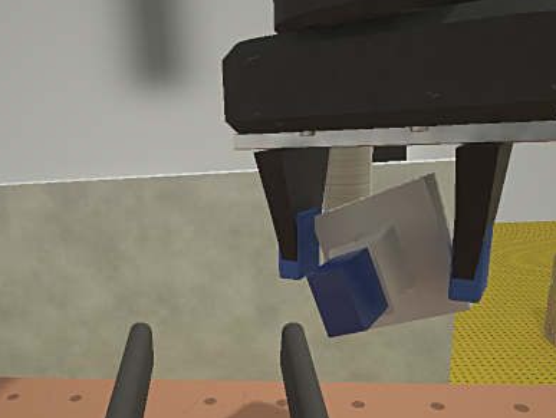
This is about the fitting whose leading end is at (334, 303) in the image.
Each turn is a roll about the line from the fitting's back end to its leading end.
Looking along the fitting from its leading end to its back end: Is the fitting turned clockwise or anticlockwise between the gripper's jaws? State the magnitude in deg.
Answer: anticlockwise, 22°
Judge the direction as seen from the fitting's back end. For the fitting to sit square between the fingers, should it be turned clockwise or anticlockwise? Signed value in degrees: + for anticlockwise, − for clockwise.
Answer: 22
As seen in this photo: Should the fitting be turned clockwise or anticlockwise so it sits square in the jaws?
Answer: clockwise
